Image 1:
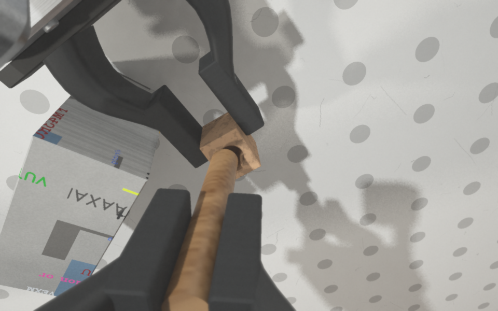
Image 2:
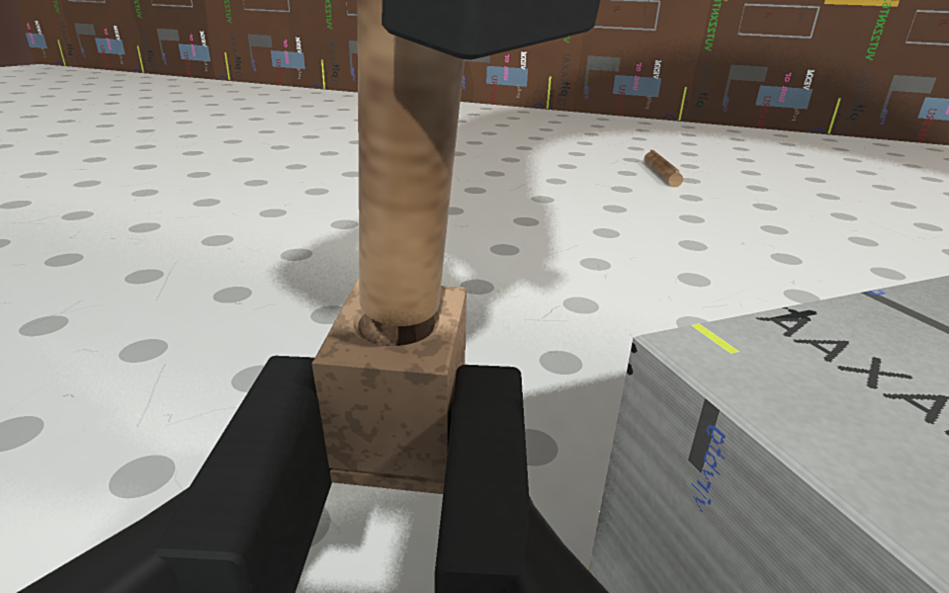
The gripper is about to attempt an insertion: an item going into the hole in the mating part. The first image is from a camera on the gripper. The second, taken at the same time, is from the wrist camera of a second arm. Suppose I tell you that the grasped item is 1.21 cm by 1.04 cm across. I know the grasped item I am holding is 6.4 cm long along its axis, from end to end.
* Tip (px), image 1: (224, 160)
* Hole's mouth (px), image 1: (231, 158)
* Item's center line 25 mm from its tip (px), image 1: (215, 198)
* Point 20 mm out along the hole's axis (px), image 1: (232, 185)
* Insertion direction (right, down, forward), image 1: [-0.08, -0.48, 0.87]
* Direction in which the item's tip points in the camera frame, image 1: [0.05, -0.46, 0.88]
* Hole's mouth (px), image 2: (396, 319)
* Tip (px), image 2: (399, 299)
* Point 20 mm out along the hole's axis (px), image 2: (388, 185)
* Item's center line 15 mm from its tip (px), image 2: (404, 197)
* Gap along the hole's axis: 5.4 mm
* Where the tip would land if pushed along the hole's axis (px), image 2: (401, 333)
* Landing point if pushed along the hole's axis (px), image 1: (224, 154)

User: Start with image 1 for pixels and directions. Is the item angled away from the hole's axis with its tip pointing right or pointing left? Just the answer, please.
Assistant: Right

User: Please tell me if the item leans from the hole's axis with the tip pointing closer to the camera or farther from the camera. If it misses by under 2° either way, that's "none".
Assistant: none

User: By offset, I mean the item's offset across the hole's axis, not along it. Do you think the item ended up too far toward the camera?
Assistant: Yes

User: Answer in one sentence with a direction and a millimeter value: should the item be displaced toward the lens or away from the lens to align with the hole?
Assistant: It should be displaced 1.9 mm away from the lens.

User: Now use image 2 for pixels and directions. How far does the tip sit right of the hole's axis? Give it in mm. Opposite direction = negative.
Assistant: 0.6

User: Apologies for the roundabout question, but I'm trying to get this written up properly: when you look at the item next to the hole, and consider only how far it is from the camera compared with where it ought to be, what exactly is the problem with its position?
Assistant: It's too close to the camera

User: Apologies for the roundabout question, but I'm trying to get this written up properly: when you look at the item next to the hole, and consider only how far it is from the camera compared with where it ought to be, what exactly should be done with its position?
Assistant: Move it farther from the camera
